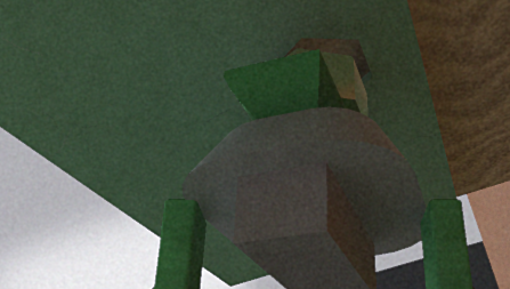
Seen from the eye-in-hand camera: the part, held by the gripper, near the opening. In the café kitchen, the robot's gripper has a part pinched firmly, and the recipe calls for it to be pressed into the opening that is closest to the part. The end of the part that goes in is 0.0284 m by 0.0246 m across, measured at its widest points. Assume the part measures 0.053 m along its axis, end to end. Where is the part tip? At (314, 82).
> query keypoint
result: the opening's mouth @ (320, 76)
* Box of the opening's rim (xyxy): [269, 38, 371, 108]
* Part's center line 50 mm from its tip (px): (314, 263)
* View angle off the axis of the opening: 46.7°
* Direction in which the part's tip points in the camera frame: [0.00, -0.90, 0.43]
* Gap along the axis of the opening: 4.4 mm
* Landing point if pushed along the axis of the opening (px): (311, 70)
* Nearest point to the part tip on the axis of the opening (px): (323, 88)
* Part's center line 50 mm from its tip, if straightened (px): (351, 253)
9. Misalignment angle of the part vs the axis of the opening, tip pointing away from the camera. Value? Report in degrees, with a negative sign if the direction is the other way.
-2.7
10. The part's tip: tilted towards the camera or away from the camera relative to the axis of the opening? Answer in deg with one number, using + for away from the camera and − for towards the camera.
-2.7
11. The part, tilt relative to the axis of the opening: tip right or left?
Right
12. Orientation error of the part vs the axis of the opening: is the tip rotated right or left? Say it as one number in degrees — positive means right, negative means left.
9.7
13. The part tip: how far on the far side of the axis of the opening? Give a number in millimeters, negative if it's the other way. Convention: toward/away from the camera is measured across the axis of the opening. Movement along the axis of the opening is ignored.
-2.9
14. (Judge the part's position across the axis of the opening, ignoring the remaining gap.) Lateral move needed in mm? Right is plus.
2.0 mm
